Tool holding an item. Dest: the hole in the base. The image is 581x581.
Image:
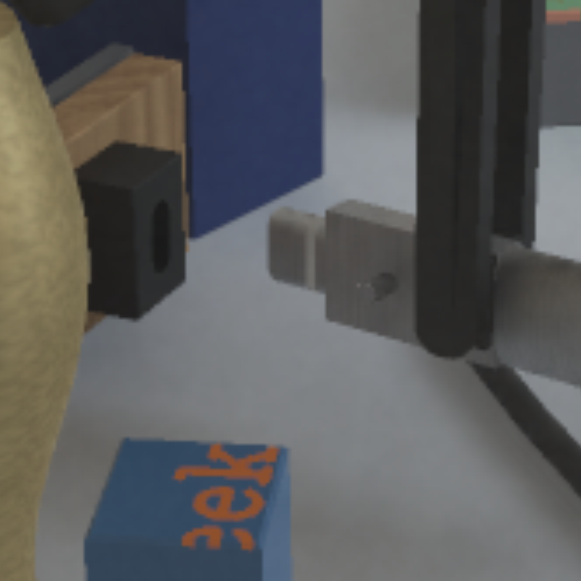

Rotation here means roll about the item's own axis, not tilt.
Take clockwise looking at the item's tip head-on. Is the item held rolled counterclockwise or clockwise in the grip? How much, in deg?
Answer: 0°

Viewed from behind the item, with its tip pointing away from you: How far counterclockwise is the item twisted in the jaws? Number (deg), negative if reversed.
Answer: 0
